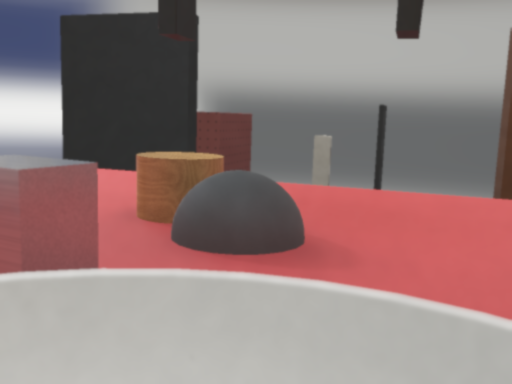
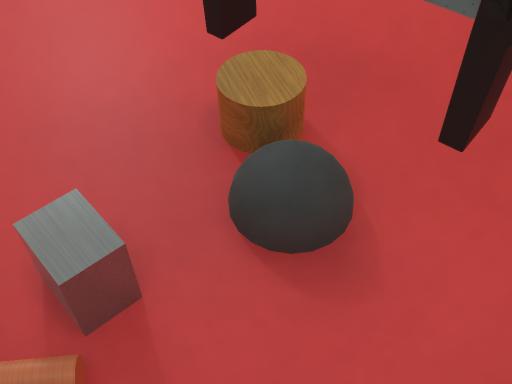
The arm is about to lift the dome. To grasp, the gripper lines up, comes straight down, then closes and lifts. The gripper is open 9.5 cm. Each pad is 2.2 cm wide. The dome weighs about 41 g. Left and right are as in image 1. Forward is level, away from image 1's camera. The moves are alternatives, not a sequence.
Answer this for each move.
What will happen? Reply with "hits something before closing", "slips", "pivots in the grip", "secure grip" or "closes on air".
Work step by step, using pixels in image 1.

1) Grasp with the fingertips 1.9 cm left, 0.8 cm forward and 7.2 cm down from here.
Open fingertips: [149, 185] and [338, 201]
Their height above the table: 2.2 cm
Way in: clear.
The fingers overlap it by 1.1 cm from their tips.
They meet a corner or a slope.
That's too steep for friction to hold.
Answer: slips

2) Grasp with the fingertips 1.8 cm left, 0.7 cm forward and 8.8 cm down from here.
Open fingertips: [149, 218] and [337, 237]
Their height above the table: 0.5 cm
Way in: clear.
The fingers overlap it by 2.7 cm from their tips.
Width at the pads: 6.3 cm
Once gripped, the pads press on it about 15° from head-on.
Weight: about 41 g
Center of mass: [238, 212], 0.1 cm horizontally from the middle of where it's gripped
The pads can hold that.
Answer: secure grip
